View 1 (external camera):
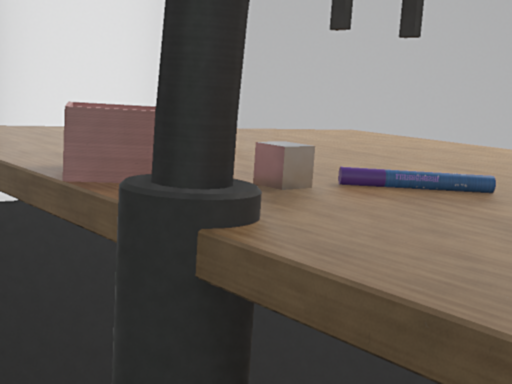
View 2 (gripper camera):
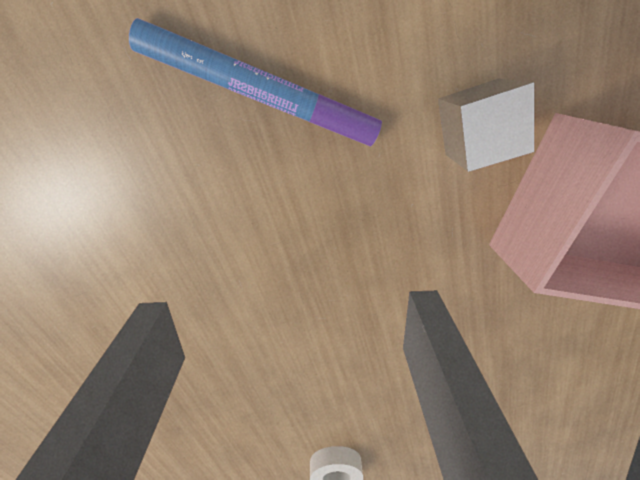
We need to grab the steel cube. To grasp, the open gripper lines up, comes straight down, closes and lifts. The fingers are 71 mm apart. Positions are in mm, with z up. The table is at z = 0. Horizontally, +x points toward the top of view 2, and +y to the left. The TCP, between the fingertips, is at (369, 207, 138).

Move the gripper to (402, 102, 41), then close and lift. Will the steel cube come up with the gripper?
No.

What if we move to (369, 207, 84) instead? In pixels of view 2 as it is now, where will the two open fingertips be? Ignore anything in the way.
(219, 244) and (376, 237)

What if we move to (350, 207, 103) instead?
(215, 304) and (379, 297)

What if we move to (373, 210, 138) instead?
(165, 321) and (397, 311)

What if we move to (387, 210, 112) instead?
(184, 239) and (384, 231)

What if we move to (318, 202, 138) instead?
(217, 429) and (400, 421)

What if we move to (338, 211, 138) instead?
(183, 395) and (382, 387)

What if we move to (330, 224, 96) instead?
(189, 329) and (337, 322)
